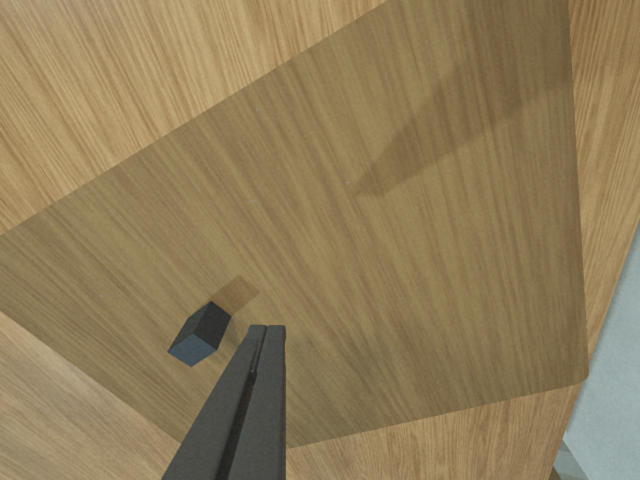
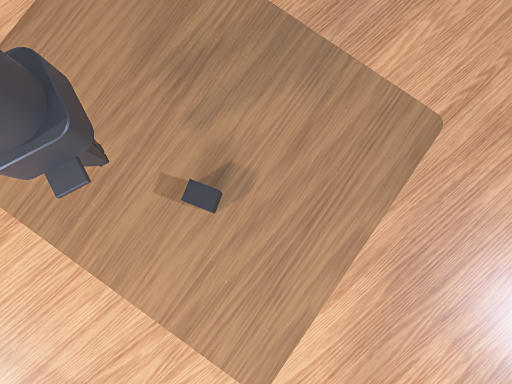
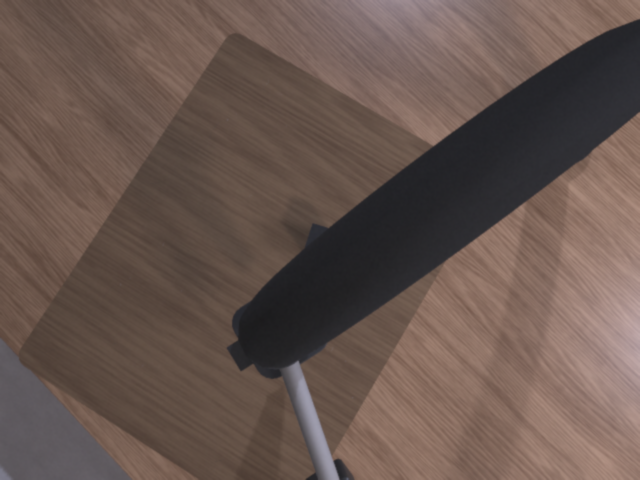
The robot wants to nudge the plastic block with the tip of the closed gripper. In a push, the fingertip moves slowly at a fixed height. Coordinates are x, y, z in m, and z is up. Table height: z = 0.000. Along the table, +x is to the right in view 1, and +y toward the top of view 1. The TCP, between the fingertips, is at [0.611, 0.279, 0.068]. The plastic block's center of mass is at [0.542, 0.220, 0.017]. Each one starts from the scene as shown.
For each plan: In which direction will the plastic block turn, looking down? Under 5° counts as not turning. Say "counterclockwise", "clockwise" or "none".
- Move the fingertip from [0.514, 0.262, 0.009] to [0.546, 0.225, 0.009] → clockwise
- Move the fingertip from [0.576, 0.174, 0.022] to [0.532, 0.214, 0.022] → clockwise
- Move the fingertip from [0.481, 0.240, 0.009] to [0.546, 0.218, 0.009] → counterclockwise
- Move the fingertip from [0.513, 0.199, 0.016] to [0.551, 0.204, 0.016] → counterclockwise
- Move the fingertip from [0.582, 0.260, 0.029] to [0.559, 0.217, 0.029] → clockwise
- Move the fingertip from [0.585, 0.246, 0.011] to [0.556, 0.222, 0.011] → clockwise
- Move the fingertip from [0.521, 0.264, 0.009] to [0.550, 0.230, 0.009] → clockwise
